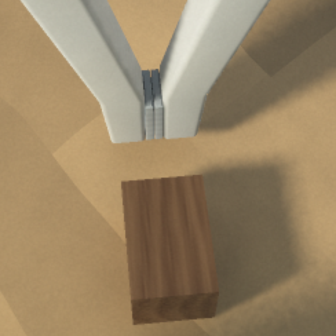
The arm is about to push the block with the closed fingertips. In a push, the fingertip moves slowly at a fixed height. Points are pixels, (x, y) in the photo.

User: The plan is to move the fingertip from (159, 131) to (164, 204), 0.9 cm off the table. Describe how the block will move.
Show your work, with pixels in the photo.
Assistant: In the photo, it goes mostly down.
The center of mass is at (167, 249).
The push's line passes through the center of mass.
Pushing down, through the center of mass, slides it with almost no turn.
Answer: It slides along with almost no turn.
